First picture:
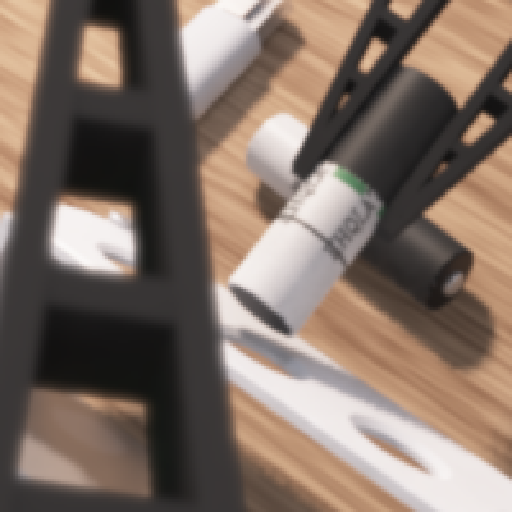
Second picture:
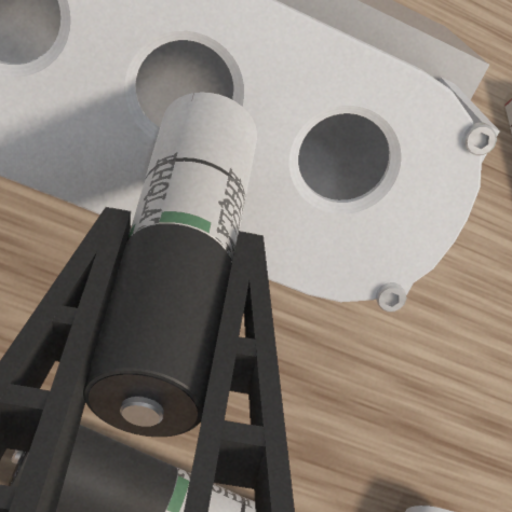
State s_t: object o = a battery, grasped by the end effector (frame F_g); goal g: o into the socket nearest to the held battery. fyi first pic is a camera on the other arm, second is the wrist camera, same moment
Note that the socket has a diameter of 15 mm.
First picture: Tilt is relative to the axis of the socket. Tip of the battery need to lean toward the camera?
No
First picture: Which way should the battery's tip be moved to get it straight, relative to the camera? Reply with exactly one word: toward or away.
away
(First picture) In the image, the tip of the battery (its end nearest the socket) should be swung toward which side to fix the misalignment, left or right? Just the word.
right
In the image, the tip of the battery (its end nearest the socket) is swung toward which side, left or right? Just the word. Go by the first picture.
left
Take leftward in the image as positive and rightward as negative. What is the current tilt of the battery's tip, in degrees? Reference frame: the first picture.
10°
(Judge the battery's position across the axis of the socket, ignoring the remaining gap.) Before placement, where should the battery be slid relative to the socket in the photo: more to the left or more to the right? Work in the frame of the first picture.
It should be slid more to the right.
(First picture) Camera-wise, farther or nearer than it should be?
Farther
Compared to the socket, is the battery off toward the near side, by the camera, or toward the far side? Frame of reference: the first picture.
Toward the far side, 4.4 mm.
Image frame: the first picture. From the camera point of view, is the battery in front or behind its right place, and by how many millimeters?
Behind, 4.4 mm
